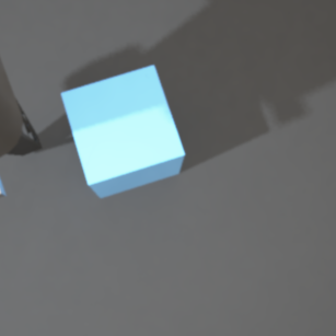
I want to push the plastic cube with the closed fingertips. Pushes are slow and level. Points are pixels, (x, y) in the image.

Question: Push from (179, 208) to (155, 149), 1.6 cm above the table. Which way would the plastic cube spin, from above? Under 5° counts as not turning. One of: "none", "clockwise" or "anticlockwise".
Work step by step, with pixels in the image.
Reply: In the image, it goes mostly up.
The center of mass is at (125, 136). Projected to the push's height, it's at (126, 141).
The push's line passes right of the center of mass.
Pushing up, right of the center of mass, turns it counterclockwise.
Answer: anticlockwise
